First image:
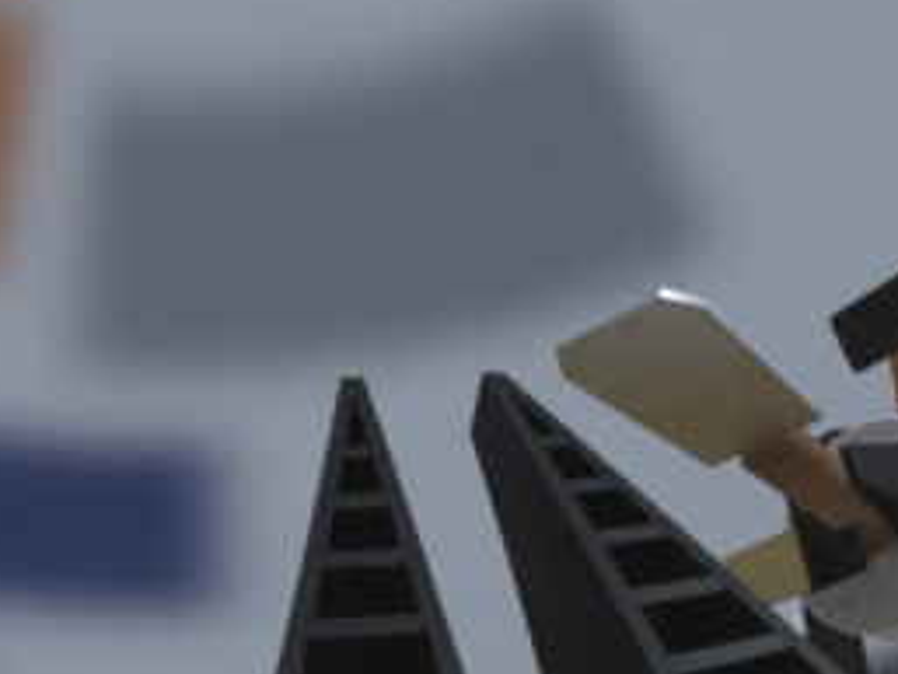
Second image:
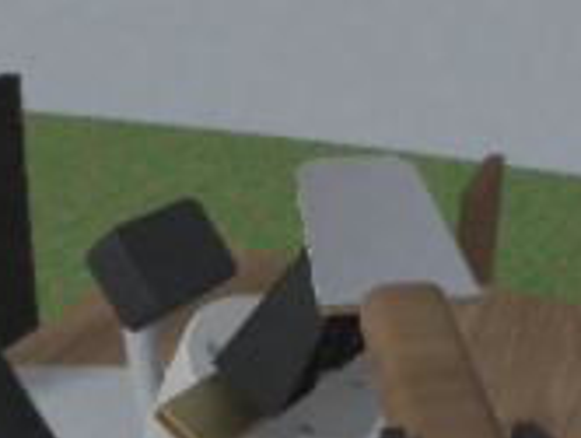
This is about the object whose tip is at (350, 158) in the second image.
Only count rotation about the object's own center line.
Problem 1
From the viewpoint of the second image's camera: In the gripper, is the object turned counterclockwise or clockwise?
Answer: Counterclockwise
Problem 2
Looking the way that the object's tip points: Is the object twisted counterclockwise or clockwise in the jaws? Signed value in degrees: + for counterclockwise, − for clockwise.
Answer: 4
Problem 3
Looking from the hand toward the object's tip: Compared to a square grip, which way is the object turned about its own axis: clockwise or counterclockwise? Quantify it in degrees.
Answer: Counterclockwise, 4°
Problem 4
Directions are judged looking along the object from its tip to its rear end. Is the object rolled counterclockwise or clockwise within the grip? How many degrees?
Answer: Clockwise, 4°
